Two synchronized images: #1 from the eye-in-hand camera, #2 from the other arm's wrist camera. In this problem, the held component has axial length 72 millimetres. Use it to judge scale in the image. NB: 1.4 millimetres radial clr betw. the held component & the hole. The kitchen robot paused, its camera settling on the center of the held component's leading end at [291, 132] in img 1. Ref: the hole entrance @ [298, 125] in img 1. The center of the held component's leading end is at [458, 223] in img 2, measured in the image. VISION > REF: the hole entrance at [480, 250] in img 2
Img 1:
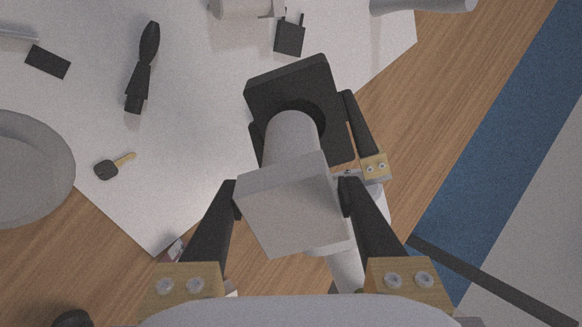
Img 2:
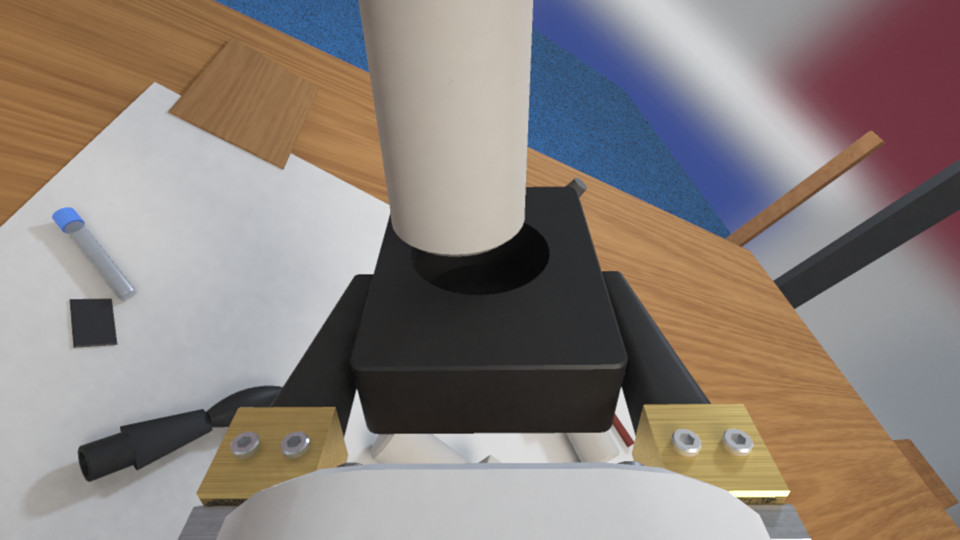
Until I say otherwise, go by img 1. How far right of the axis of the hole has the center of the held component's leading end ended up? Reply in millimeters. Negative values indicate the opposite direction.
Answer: -4
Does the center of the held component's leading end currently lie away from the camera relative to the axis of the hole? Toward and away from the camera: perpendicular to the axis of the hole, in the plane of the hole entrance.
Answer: Yes
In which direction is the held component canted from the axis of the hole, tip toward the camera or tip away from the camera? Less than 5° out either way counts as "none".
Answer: none
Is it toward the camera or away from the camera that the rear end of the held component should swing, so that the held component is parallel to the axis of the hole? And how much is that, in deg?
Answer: 0°
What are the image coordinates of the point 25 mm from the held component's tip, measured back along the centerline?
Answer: [292, 155]
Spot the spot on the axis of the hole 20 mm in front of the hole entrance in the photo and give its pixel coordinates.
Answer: [300, 141]
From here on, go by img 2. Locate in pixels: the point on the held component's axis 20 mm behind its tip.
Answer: [454, 136]
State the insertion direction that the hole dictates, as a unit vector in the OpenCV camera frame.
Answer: [0.02, 0.79, 0.61]
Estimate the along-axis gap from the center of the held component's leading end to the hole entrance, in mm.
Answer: 7
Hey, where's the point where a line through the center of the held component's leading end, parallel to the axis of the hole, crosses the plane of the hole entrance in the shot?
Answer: [460, 249]
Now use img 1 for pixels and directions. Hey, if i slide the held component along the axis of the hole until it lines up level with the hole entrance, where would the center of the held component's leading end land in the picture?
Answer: [291, 127]
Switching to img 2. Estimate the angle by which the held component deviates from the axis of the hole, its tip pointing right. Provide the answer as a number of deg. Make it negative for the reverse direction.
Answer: 0
